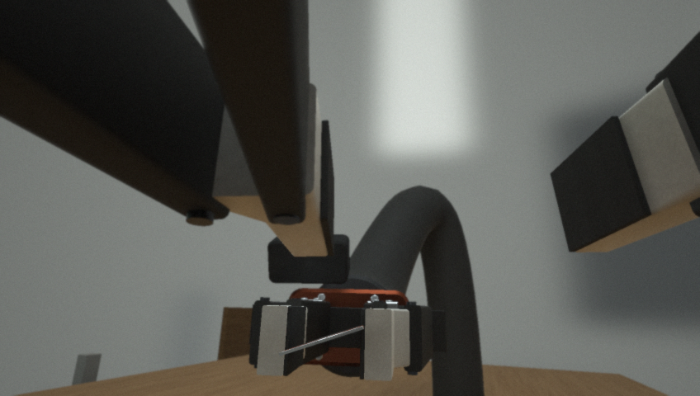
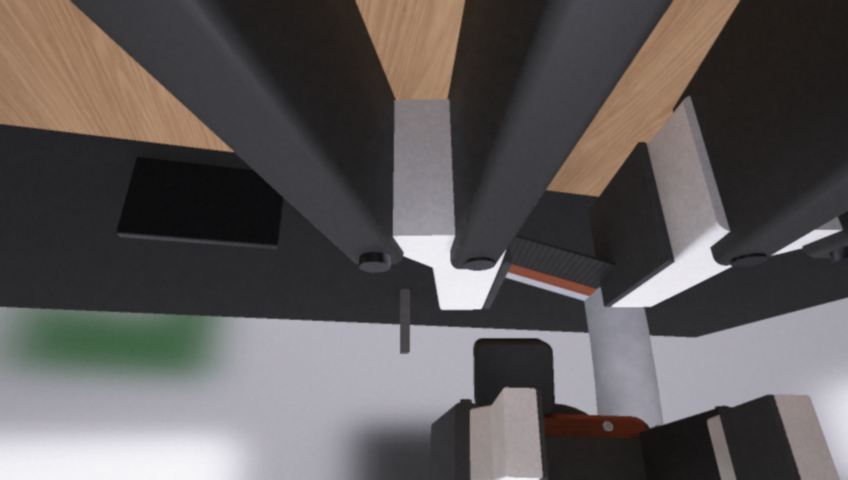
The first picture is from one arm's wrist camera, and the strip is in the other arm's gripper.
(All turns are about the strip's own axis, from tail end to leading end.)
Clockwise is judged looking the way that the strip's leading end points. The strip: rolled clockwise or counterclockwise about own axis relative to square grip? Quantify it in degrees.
Clockwise, 19°

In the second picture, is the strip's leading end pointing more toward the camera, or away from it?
Away
